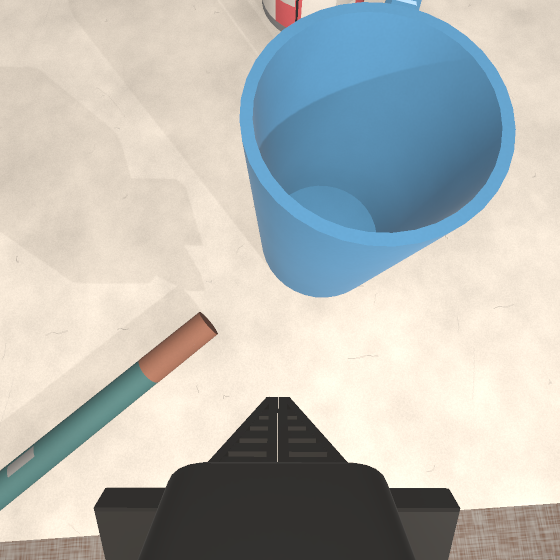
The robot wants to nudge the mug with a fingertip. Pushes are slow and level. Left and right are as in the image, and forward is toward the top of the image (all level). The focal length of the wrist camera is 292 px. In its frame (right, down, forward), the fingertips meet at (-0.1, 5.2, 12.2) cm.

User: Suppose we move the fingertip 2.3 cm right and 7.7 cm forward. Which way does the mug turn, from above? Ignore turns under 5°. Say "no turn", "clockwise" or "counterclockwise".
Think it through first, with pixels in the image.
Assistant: The push goes from (278, 403) to (327, 228).
In the image, it goes mostly up.
The center of mass is at (338, 194).
The push's line passes through the center of mass.
Pushing up, through the center of mass, slides it with almost no turn.
Answer: no turn

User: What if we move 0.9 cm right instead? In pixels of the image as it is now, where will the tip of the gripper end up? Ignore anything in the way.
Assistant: (298, 402)

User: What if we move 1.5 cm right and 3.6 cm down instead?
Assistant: (304, 387)

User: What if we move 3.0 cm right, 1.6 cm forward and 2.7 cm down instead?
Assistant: (336, 358)

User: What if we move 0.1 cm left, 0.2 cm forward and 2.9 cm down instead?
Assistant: (276, 385)

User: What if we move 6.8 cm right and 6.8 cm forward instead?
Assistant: (425, 246)

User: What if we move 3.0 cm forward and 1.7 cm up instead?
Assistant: (278, 329)

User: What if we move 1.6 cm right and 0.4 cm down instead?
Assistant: (316, 401)
